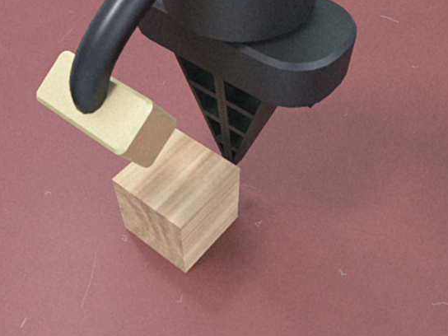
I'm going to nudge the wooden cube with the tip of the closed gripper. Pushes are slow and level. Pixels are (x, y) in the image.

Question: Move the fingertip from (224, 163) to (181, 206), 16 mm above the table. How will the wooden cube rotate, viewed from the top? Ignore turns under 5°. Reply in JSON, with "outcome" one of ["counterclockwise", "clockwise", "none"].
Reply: {"outcome": "none"}
